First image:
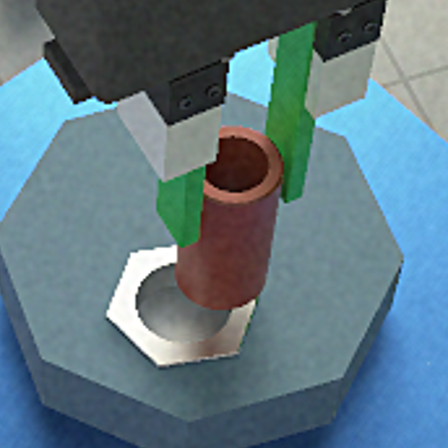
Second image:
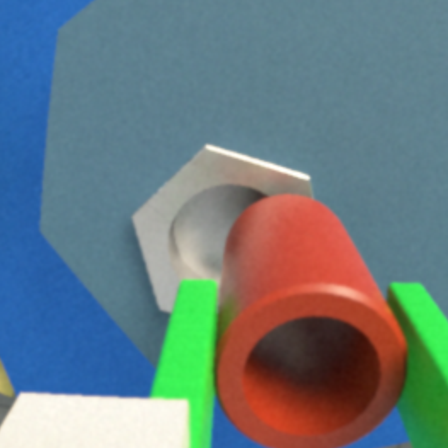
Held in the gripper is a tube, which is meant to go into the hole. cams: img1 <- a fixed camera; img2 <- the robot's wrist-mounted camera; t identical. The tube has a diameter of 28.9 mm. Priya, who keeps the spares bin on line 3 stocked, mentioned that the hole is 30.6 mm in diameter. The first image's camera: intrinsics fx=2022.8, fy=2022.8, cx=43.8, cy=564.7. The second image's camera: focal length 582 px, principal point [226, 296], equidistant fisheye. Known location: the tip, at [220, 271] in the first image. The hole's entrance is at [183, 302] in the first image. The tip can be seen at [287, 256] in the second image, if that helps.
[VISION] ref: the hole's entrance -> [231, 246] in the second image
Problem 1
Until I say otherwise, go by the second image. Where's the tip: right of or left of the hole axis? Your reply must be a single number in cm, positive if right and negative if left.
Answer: 1.28
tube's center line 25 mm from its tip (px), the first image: [226, 223]
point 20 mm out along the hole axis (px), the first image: [187, 265]
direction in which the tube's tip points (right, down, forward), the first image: [0.01, 0.44, 0.90]
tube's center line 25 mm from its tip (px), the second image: [296, 299]
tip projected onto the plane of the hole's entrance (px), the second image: [284, 245]
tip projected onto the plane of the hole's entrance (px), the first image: [219, 285]
